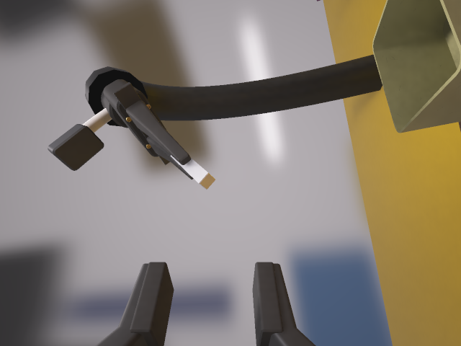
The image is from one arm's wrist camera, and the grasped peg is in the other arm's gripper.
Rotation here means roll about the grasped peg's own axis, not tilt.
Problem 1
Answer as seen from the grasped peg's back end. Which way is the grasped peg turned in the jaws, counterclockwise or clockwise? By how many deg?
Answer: clockwise, 13.6°
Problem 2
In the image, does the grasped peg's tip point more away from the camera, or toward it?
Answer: toward
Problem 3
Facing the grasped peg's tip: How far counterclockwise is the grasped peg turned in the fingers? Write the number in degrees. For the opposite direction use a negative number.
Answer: 13.6
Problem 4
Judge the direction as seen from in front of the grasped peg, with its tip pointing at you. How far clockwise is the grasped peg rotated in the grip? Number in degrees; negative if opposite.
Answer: -13.6
